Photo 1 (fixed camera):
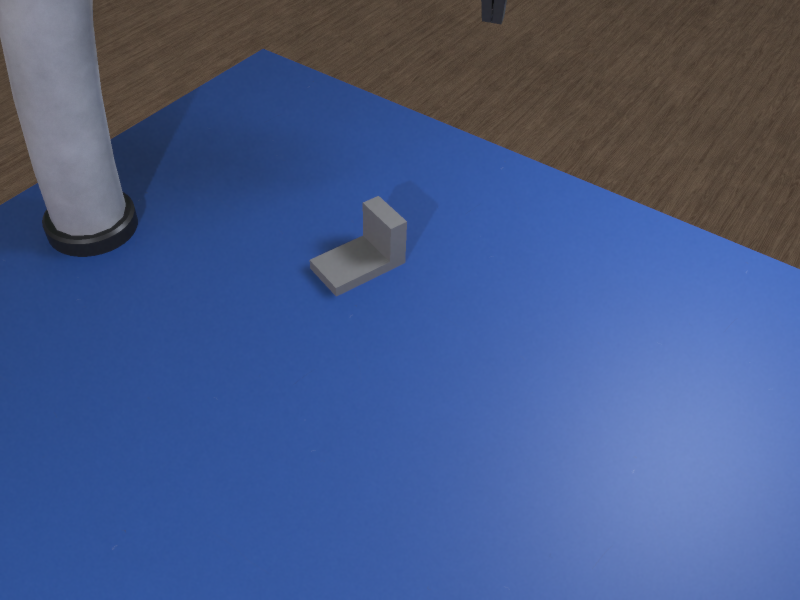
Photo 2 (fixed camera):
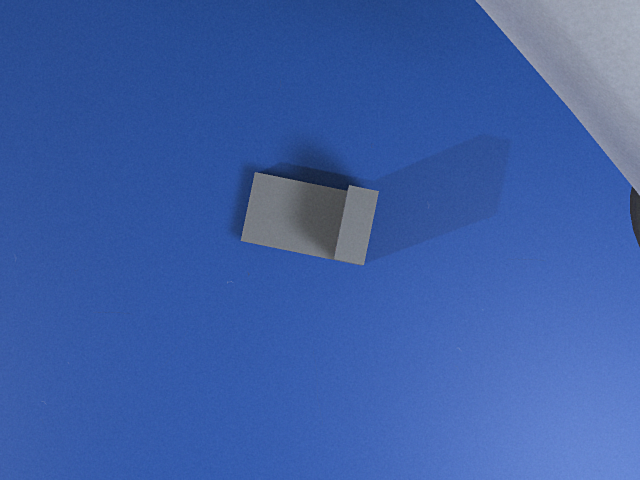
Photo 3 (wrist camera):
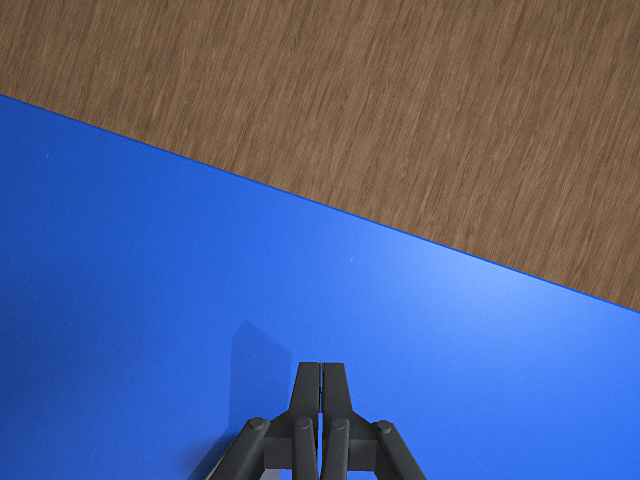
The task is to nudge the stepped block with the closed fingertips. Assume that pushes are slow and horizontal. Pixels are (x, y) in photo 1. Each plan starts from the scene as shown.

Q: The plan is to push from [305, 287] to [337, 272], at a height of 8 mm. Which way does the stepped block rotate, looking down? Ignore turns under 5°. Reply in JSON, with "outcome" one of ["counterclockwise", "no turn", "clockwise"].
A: {"outcome": "no turn"}

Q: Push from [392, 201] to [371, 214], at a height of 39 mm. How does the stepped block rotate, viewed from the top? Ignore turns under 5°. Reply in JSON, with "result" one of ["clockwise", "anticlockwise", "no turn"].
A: {"result": "anticlockwise"}

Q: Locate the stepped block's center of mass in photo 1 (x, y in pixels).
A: [369, 246]

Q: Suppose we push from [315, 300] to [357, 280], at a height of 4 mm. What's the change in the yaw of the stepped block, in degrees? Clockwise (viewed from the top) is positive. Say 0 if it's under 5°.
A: -15

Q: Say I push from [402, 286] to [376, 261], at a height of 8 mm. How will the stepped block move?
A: It slides along with almost no turn.

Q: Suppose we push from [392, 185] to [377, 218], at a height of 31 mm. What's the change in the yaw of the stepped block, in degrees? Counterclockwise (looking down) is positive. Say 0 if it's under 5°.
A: 0
